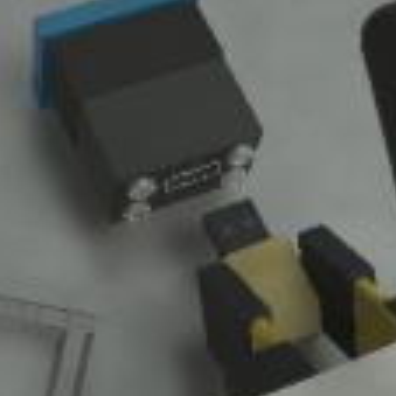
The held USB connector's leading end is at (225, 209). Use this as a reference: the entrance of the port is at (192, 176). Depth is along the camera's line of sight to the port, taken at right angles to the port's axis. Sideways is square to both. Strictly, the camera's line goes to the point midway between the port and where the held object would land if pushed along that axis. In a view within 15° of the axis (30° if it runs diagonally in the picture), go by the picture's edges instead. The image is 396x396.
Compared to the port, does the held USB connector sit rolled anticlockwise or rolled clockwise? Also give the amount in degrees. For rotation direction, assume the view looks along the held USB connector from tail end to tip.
Can't tell exactly from this view: probably between 6° clockwise and 25° anticlockwise. A closer look or another angle would help.
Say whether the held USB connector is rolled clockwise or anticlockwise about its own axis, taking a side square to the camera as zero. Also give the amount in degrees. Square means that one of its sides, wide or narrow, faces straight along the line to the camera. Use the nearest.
Can't tell exactly from this view: somewhere between 36° clockwise and 4° clockwise. A closer look or another angle would help.
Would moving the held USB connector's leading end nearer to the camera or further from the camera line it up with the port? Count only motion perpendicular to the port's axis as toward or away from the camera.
nearer
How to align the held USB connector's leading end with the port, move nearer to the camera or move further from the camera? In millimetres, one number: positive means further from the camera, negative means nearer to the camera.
-6.8
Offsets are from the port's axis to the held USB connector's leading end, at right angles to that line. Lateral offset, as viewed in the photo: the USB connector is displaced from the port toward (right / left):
Right
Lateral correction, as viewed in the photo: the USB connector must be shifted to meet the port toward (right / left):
Left
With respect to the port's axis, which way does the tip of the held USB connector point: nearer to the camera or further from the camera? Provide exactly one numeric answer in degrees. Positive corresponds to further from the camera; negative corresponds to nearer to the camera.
0
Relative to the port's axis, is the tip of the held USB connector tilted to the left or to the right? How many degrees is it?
left, 1°
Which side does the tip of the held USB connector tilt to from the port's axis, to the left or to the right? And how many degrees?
left, 1°
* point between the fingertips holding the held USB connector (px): (265, 287)
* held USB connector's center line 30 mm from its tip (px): (284, 323)
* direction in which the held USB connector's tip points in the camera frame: [-0.36, -0.84, 0.40]
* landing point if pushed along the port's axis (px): (211, 180)
